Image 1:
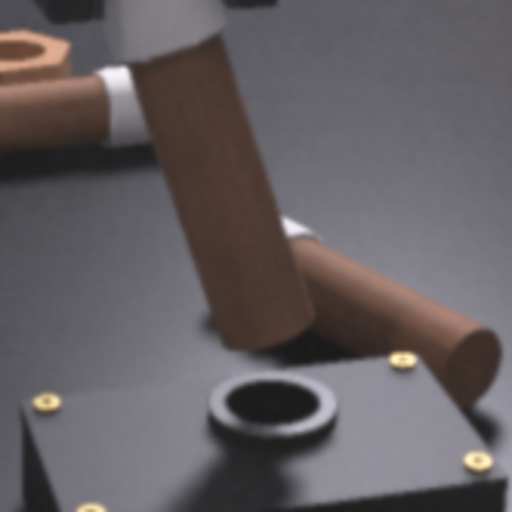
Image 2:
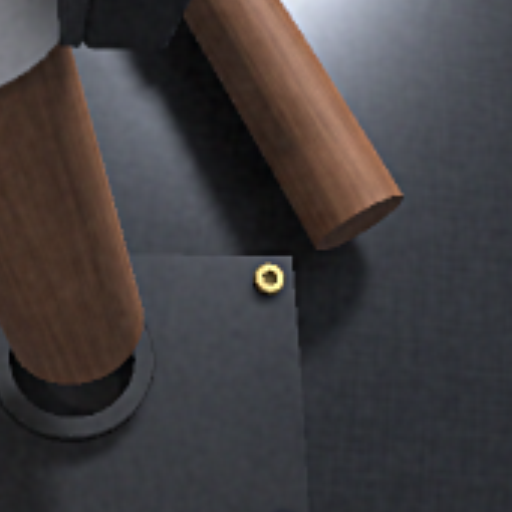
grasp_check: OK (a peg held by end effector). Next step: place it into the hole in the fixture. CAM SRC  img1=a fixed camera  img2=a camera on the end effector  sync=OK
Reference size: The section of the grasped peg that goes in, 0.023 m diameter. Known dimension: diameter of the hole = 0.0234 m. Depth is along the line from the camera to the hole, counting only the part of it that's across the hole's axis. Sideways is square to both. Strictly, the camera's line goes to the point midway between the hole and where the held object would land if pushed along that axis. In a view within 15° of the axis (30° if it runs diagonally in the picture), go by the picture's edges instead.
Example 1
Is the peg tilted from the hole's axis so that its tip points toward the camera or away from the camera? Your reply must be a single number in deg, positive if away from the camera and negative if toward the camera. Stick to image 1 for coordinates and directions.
-7

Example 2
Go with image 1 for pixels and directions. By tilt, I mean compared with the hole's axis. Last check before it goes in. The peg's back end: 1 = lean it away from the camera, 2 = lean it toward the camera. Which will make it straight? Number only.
2

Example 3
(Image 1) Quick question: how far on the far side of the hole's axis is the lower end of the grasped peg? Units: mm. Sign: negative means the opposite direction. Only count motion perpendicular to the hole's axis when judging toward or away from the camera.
0

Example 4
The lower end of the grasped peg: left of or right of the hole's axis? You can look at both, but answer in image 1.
Left

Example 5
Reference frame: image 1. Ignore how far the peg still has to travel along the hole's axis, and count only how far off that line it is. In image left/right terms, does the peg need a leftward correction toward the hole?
No

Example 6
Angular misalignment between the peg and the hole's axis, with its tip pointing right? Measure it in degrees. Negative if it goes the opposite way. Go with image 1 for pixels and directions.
+19

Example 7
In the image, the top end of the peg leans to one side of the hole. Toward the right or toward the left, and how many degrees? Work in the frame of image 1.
Toward the left, 19°
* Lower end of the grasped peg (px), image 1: [268, 330]
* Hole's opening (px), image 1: [272, 402]
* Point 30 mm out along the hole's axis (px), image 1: [276, 288]
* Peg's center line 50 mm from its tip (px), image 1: [201, 133]
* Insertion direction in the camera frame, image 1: [-0.03, 0.94, 0.35]
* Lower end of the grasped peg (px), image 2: [75, 324]
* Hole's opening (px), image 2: [72, 357]
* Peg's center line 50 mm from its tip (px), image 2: [6, 139]
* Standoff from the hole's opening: 19 mm
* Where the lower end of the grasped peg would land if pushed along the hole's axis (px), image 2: [65, 354]
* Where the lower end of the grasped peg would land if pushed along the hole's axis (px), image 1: [266, 401]

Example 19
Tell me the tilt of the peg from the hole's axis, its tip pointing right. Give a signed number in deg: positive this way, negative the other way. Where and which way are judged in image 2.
+19

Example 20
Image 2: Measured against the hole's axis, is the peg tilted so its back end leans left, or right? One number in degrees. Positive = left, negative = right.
+19
